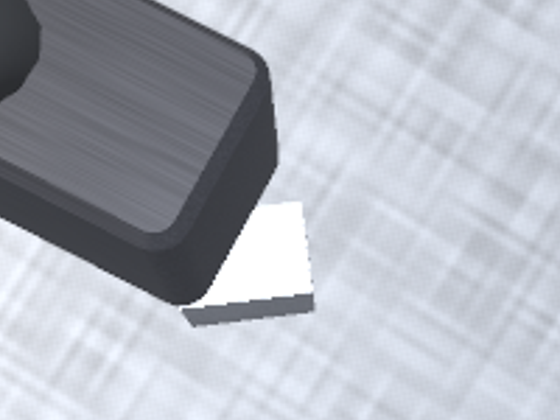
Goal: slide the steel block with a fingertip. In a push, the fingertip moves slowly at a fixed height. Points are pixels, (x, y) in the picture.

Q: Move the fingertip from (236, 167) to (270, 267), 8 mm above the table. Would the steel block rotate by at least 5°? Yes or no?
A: Yes
